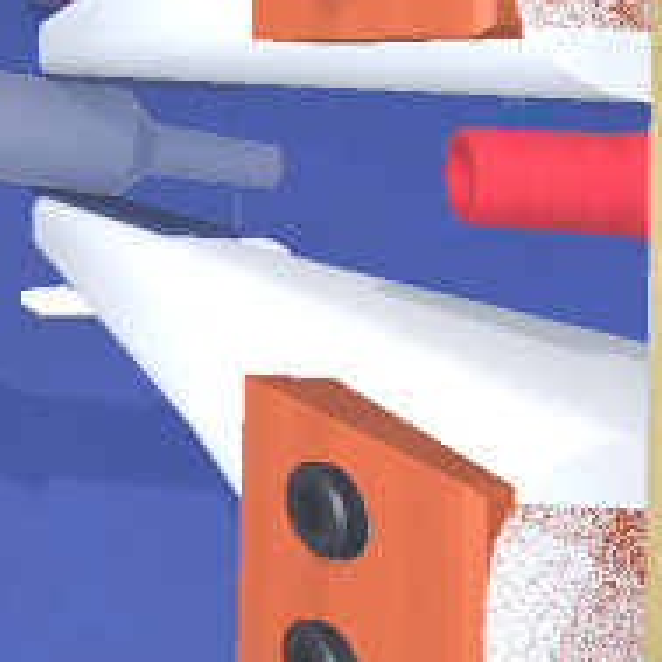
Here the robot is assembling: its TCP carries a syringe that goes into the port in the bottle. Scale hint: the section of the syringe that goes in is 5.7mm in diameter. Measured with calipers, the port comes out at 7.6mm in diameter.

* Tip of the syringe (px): [273, 166]
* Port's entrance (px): [459, 174]
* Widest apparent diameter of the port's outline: 67 px
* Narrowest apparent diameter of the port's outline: 24 px
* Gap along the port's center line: 20.0 mm
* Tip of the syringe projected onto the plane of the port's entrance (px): [497, 179]
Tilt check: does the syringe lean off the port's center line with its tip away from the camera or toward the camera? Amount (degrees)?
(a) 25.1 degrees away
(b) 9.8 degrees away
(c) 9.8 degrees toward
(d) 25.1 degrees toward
b
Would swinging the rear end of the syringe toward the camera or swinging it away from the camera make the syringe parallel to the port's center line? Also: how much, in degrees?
Away, 9.8 degrees
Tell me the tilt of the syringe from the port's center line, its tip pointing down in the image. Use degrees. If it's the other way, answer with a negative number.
6.0
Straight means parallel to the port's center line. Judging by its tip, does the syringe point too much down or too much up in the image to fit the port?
down
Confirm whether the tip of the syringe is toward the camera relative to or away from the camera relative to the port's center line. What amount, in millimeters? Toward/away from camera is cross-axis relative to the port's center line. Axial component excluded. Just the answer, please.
Toward, 11.0 mm
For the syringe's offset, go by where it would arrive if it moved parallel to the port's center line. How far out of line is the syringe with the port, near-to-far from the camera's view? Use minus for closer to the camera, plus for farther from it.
-11.0 mm
